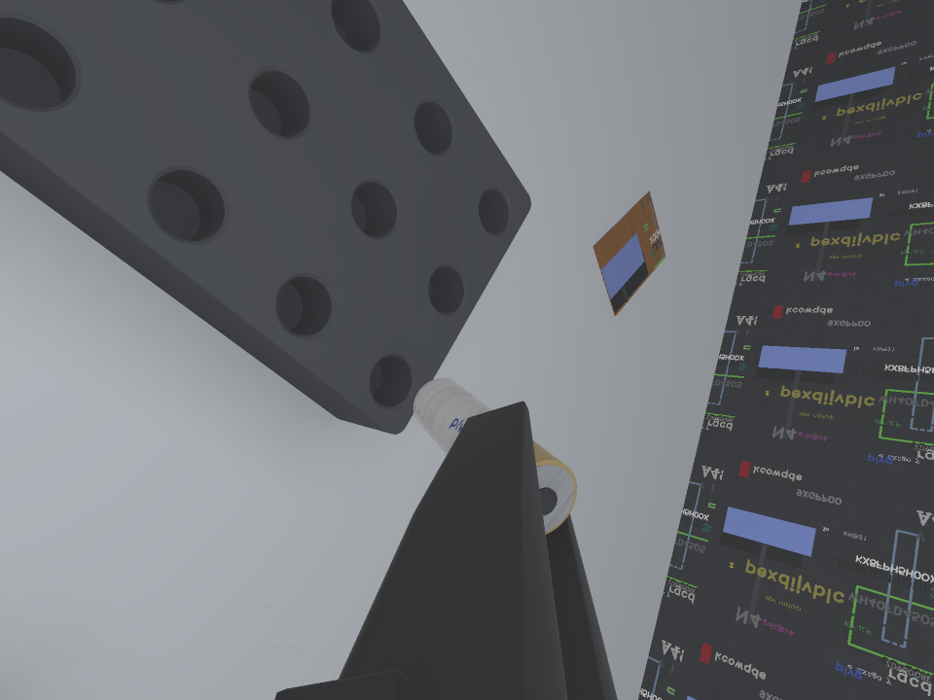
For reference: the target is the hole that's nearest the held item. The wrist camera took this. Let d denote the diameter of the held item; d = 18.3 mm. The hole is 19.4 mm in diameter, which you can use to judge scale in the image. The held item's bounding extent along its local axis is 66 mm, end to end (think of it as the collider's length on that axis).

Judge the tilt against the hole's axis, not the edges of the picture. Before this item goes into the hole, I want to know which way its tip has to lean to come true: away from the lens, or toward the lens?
Toward the lens

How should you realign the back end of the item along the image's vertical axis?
Tilt it up

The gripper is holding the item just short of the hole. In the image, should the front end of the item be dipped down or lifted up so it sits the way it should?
down

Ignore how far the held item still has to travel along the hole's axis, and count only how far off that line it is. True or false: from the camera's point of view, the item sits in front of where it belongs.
True

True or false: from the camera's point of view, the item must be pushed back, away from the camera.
True

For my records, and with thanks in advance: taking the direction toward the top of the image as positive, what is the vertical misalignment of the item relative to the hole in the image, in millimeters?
-5.1 mm

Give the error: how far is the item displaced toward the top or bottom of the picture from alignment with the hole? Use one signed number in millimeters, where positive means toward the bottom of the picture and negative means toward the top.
+5.1 mm
